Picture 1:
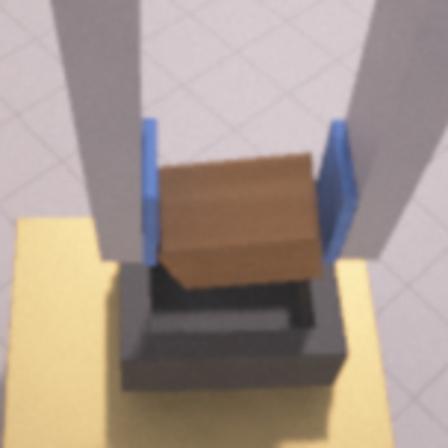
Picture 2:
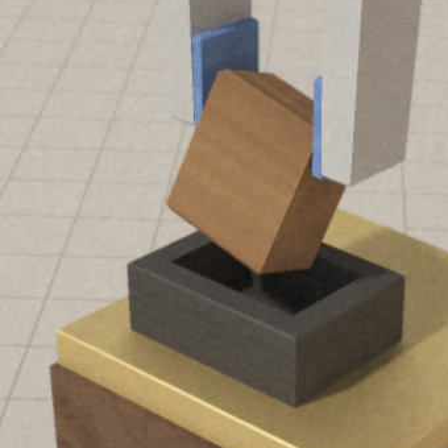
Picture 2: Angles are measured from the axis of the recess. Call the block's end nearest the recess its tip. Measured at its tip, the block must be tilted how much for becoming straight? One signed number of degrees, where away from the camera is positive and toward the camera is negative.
+6°
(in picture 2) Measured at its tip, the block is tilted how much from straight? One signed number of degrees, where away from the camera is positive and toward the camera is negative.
-6°
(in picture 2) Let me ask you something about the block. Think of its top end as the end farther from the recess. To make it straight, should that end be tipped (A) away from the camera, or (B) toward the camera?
B
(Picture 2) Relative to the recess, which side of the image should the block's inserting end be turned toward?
Right
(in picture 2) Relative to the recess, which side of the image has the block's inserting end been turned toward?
Left
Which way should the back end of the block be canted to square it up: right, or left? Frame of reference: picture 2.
It should be canted left.
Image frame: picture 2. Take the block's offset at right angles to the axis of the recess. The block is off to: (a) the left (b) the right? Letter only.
a
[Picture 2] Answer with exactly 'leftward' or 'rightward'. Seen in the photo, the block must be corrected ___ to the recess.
rightward
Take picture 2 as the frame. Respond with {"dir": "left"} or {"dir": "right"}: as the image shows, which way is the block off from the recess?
{"dir": "left"}
